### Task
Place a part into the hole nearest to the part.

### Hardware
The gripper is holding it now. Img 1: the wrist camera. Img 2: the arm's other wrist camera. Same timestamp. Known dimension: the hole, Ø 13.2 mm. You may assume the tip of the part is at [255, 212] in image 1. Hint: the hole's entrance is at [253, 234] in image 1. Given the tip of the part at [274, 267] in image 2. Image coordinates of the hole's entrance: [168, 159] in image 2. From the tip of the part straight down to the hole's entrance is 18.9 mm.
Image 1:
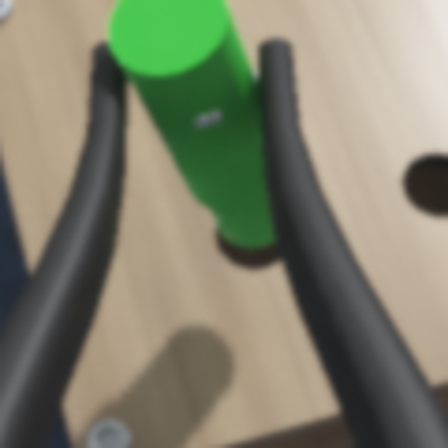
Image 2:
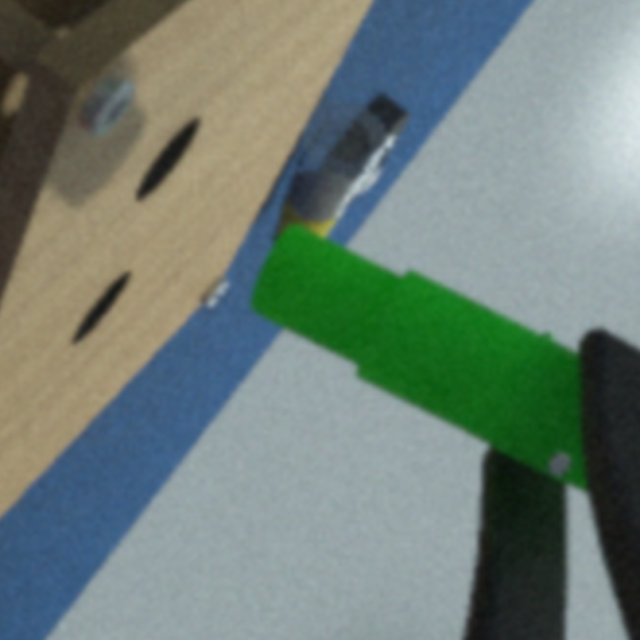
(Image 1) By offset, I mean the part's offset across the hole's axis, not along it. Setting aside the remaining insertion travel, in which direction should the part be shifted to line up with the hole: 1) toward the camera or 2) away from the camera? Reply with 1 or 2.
2
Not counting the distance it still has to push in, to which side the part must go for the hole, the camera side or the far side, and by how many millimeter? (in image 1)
To the far side, 5.8 mm.
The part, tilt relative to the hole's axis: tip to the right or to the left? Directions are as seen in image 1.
Right
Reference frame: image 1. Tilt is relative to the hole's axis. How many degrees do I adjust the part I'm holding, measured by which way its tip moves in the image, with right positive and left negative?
-13°
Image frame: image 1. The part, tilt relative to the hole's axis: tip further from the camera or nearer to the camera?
Further
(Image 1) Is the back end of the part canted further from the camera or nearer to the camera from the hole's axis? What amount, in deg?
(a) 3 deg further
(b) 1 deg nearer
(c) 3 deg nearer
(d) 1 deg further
c
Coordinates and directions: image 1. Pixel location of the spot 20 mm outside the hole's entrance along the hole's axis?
[257, 176]
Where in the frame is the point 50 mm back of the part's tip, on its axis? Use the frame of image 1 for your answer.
[176, 40]
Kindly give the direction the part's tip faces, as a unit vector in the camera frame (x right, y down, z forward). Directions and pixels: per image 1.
[0.23, 0.51, 0.83]
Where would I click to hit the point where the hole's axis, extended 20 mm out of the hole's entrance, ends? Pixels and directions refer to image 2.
[298, 257]
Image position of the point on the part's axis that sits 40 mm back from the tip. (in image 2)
[564, 414]
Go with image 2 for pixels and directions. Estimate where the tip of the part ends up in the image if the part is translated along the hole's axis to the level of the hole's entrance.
[147, 172]
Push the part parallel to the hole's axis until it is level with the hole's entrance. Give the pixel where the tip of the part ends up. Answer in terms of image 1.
[252, 266]
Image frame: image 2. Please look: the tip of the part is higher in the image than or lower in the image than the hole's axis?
Lower
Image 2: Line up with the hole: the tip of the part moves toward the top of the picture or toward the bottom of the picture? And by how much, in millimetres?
Up, 2.8 mm
